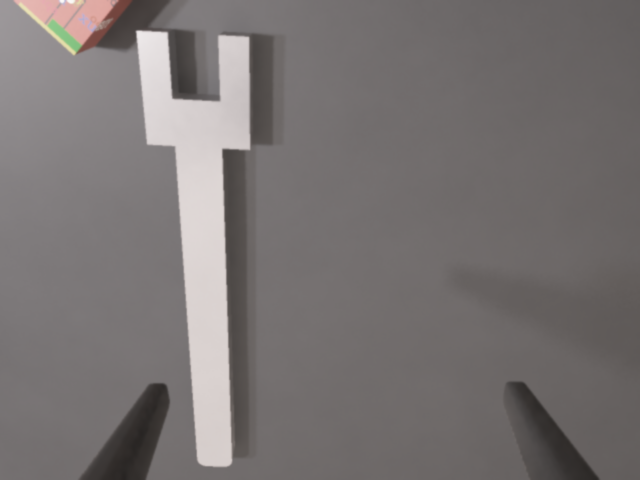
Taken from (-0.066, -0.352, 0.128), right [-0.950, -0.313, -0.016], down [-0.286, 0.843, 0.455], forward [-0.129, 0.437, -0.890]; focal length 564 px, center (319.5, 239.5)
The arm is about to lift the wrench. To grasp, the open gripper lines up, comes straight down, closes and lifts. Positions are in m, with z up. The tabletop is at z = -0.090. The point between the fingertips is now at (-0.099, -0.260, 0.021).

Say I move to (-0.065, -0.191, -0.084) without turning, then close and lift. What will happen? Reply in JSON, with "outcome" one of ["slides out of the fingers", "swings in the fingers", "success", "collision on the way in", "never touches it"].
{"outcome": "success"}

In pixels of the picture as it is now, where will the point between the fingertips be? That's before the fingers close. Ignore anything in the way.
(214, 325)

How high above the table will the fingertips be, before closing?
0.006 m

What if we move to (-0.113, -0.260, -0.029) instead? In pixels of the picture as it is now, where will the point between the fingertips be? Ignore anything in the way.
(375, 299)

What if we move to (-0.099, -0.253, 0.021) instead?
(325, 414)

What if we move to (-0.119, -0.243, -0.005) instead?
(377, 393)

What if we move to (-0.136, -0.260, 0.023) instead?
(472, 435)

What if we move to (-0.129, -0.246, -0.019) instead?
(407, 363)
